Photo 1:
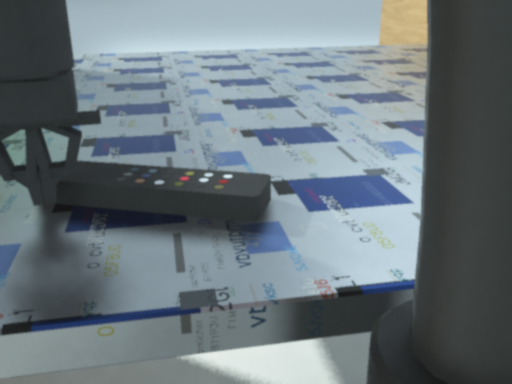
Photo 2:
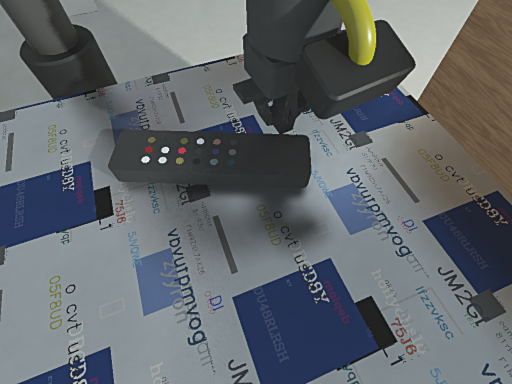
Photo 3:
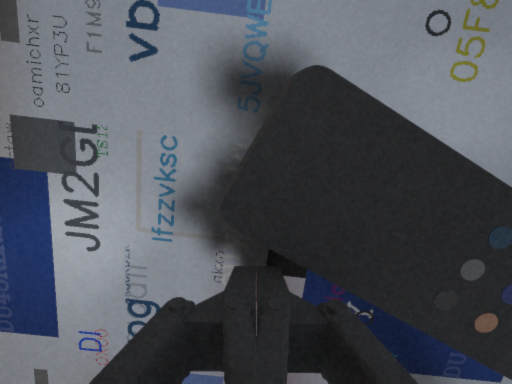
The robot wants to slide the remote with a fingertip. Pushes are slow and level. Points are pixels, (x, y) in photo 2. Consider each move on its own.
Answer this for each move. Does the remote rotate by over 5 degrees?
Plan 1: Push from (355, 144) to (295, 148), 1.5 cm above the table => No
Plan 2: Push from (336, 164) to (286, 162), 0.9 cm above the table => No
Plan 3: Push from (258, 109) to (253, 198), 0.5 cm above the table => Yes
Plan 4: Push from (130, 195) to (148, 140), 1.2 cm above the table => Yes
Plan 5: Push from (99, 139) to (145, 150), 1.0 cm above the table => No
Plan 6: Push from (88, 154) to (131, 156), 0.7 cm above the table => No
